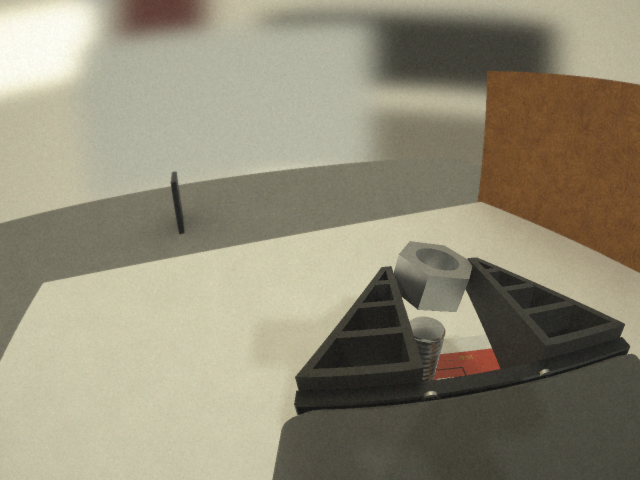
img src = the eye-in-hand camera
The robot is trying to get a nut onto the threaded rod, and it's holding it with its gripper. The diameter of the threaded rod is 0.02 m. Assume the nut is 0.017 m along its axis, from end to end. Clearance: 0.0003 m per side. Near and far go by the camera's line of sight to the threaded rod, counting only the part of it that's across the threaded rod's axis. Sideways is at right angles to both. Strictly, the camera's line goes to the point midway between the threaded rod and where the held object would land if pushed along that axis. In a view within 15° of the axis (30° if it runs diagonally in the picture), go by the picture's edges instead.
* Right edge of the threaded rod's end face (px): (444, 330)
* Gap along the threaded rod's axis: 18 mm
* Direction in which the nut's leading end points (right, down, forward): [-0.13, 0.90, 0.41]
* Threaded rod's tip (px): (426, 327)
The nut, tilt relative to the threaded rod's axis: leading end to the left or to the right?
Left
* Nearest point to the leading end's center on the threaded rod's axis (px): (431, 296)
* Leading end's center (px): (427, 290)
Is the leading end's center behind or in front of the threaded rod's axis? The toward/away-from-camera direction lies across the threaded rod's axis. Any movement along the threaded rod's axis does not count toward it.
Behind
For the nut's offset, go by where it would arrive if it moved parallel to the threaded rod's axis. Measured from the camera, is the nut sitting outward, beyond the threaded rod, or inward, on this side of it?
Outward
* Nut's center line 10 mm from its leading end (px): (433, 272)
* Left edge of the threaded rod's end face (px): (407, 324)
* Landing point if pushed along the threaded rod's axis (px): (422, 321)
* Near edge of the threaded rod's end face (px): (424, 339)
